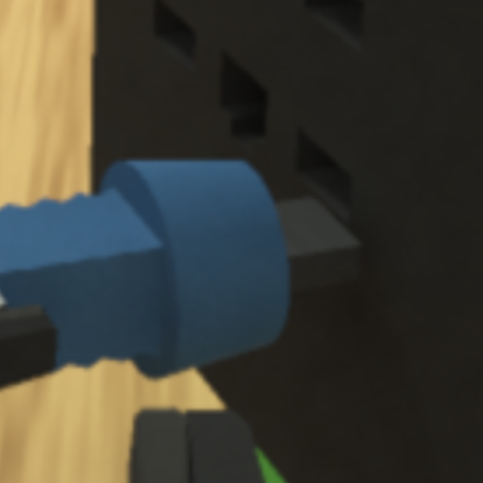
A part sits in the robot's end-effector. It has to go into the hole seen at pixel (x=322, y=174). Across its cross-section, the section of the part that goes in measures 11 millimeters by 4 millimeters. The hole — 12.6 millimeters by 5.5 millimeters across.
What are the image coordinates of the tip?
(336,237)

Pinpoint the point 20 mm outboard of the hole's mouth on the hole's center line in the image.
(145,201)

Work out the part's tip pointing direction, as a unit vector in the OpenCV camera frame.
[0.95, -0.12, 0.29]

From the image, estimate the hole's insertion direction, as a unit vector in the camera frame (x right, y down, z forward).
[0.95, -0.12, 0.29]

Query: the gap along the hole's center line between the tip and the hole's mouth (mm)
1.8

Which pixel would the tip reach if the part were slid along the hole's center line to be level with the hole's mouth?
(352,235)

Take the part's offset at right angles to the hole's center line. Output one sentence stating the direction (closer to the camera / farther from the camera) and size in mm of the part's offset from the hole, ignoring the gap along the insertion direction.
The part is 4.5 mm closer to the camera.

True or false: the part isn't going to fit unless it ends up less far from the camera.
False

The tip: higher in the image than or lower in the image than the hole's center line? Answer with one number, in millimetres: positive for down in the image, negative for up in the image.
+6.6

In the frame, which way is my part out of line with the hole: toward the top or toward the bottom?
bottom

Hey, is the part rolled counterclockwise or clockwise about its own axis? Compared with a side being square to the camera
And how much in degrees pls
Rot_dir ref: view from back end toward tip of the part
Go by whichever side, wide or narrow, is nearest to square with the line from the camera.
31 deg clockwise

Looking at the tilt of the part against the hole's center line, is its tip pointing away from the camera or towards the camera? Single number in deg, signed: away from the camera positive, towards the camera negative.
0

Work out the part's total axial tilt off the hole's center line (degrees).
0
